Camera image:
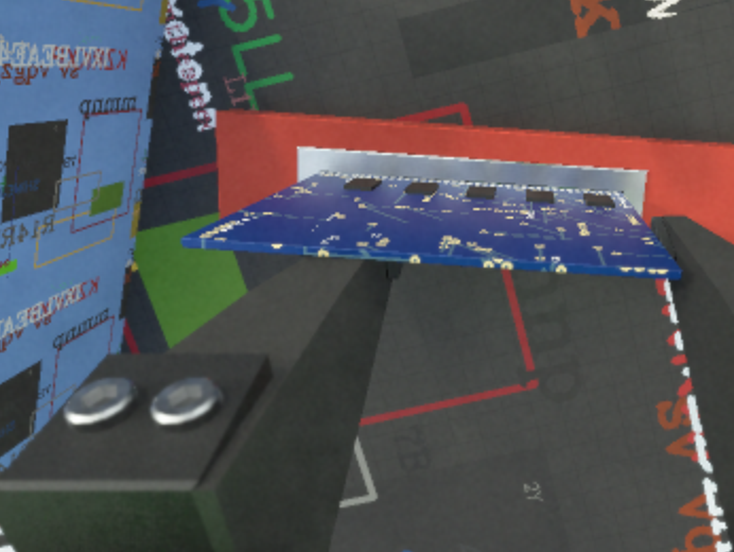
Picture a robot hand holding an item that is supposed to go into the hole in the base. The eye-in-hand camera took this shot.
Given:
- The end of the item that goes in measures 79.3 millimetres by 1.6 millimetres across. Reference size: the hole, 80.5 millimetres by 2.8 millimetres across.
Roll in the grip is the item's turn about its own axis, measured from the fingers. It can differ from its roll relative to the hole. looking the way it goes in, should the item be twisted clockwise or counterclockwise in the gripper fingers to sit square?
counterclockwise
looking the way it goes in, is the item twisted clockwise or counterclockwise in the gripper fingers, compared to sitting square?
clockwise
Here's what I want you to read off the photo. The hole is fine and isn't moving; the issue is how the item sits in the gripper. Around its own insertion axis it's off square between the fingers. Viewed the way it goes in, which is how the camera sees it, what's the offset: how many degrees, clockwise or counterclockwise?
4.0 degrees clockwise
